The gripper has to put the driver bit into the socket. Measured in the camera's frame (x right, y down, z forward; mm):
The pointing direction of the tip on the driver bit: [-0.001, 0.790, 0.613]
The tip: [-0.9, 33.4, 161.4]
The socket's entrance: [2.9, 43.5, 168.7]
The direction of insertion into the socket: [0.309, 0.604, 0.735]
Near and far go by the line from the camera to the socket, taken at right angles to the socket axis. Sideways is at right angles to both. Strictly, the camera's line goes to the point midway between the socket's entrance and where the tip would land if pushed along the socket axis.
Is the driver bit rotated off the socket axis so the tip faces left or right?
left

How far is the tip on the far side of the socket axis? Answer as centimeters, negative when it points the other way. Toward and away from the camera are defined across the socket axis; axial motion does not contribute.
0.26

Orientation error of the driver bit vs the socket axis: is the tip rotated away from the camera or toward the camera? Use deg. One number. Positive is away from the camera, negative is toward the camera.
-2
